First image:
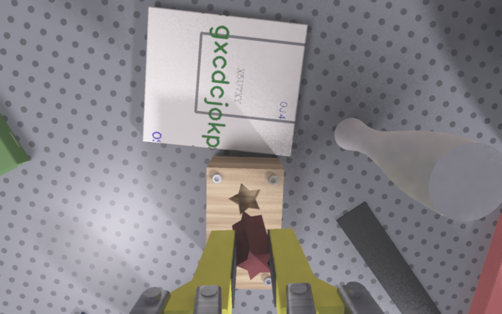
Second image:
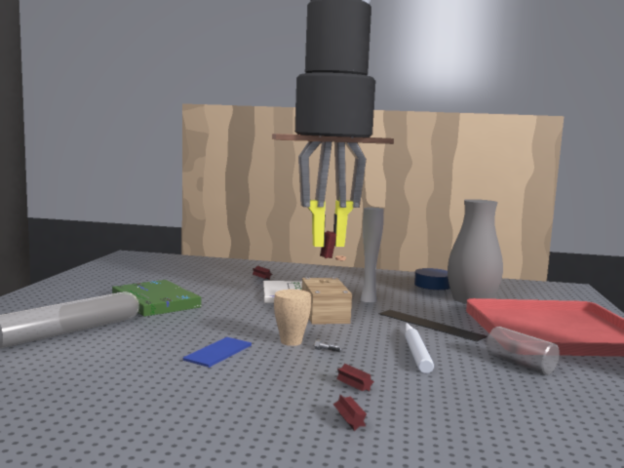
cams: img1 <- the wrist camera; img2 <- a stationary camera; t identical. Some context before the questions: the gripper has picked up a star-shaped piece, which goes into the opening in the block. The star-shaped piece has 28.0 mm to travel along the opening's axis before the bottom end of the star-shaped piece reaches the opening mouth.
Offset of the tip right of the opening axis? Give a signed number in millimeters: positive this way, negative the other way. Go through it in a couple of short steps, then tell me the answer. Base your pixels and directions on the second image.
Tip at [326, 256], opening at [323, 281]
Gap along the axis ≈ 28.0 mm
Pushed straight in, it lands at [324, 281]
Its miss has a component of 1.6 px right
Scale that way ≈ 0.92 px/mm
Offset = 1.6 / 0.92 = 1.7 mm
So: +1.7
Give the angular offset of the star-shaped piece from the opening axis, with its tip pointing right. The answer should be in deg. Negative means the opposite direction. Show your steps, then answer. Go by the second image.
Tip at [326, 256]
20 mm back along its center line: [329, 239]
If it were straight, that would be at [326, 238]
The difference has a component of 2.5 px right
At about 0.93 px/mm, that's 2.5 / 0.93 = 2.7 mm
Its back end leans asin(2.7 / 20) = 8° that way, so its tip points left
So: -8
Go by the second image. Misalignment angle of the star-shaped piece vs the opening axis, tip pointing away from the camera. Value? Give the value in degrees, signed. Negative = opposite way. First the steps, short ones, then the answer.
If it were straight, the star-shaped piece would be seen about 78° from end-on
It's seen about 71° from end-on
Its back end leans 78 - 71 = 7° toward the camera, so its tip points away from the camera
So: +7
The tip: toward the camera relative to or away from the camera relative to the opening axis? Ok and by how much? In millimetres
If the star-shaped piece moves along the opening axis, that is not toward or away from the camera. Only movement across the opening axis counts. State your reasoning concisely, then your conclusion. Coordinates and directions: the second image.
The second image: tip at [326, 256], opening at [323, 281]
The first image: tip at [248, 224], opening at [245, 199]
Let g be the gap along the axis, d the offset away from the second image's camera, and s the offset to the right in the second image
s ≈ 1.8 mm
In the second image it looks 26.7 mm out along the axis: 0.97 g + 0.24 d = 26.7
In the first image it looks 11.0 mm out along the axis: 0.32 g - 0.93 d + 0.2 s = 11.0
Solving: g = 28.0 mm, d = -1.8 mm
So: toward, 1.8 mm
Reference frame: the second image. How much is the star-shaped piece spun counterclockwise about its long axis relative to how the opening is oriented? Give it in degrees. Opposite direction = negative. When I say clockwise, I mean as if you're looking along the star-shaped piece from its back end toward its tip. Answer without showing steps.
+3
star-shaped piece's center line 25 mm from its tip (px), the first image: [255, 259]
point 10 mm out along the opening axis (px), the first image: [245, 205]
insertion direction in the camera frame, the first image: [-0.01, -0.19, 0.98]
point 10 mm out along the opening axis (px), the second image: [323, 272]
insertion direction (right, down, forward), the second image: [-0.04, 0.99, 0.17]
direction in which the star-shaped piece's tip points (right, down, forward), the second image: [-0.17, 0.94, 0.29]
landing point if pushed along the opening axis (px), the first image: [248, 203]
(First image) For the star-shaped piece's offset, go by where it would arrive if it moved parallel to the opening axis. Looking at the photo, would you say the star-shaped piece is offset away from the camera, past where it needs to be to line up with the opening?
Yes
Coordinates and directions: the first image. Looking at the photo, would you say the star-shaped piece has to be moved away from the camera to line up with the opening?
No
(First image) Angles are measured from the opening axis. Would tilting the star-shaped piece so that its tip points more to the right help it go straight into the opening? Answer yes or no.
yes
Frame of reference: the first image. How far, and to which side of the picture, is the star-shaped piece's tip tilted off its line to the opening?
6° to the left
